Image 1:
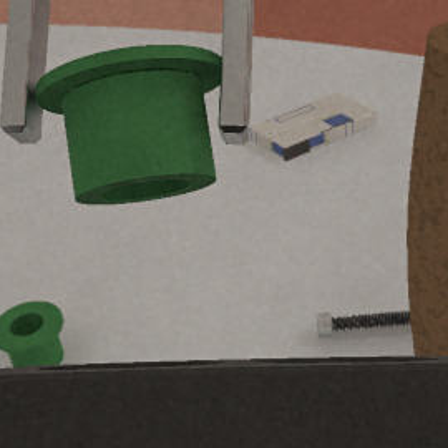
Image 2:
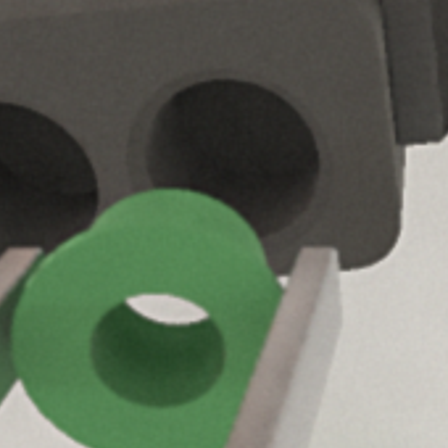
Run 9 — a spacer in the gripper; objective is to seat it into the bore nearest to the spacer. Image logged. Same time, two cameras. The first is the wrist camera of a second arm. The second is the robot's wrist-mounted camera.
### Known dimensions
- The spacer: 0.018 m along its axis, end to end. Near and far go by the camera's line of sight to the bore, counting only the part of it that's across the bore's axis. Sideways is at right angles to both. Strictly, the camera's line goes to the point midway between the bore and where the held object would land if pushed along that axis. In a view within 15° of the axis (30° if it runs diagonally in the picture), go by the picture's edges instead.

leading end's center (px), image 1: (145, 190)
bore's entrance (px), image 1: (131, 365)
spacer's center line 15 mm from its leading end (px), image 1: (132, 94)
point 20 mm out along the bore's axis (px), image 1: (127, 228)
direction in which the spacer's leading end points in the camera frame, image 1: [0.14, 0.98, 0.12]
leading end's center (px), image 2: (174, 272)
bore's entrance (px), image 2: (230, 168)
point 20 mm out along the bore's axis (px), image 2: (203, 233)
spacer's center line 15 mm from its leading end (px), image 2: (161, 338)
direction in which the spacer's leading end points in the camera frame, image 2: [-0.14, -0.47, 0.87]
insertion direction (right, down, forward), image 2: [-0.03, -0.49, 0.87]
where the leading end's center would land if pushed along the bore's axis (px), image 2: (214, 183)
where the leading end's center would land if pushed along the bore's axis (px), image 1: (150, 364)
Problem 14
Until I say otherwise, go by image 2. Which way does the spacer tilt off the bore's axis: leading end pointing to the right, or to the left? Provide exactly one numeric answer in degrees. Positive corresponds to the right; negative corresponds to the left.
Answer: -6
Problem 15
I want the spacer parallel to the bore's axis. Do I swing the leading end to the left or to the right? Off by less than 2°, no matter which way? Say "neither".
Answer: right
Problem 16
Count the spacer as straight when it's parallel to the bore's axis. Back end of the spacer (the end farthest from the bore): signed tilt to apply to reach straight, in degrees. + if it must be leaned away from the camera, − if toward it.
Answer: 4°
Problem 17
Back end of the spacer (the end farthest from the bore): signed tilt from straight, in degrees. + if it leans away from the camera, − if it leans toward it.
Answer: -4°
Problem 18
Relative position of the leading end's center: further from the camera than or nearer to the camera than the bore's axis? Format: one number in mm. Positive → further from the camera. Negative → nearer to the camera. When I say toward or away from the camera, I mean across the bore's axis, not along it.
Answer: 3.1
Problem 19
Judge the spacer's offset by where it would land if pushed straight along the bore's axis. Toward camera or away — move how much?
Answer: 3.1 mm toward the camera.
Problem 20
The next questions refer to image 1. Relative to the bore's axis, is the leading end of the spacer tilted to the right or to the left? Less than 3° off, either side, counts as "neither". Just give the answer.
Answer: right
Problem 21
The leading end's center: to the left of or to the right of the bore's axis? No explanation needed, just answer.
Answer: right
